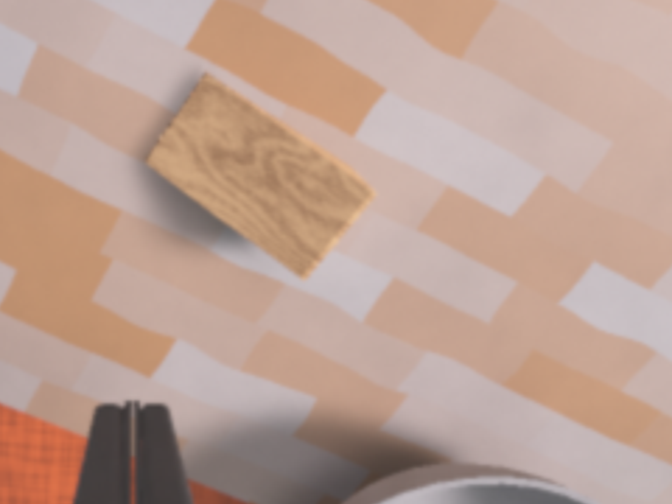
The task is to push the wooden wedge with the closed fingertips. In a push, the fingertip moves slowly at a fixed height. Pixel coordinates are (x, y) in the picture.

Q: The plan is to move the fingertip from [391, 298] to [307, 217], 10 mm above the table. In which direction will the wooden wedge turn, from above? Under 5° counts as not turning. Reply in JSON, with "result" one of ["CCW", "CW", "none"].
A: {"result": "none"}
